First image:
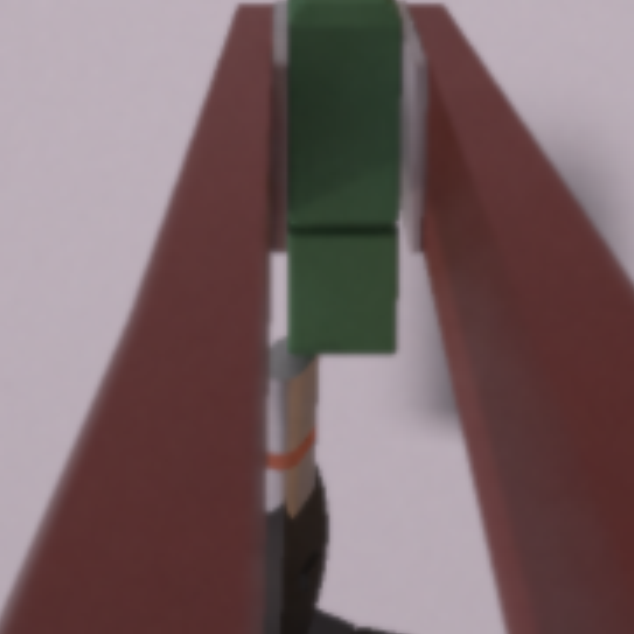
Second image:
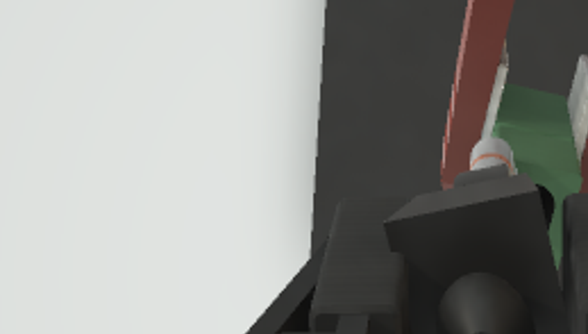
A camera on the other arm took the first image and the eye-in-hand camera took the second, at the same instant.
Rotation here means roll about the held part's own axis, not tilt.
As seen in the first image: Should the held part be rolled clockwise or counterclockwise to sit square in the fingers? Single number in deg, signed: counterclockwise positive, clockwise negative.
+12

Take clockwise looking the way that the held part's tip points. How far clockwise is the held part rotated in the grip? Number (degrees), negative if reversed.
-12

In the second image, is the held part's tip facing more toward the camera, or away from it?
away

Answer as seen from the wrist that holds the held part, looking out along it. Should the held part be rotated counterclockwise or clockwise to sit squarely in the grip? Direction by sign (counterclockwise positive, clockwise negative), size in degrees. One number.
-12
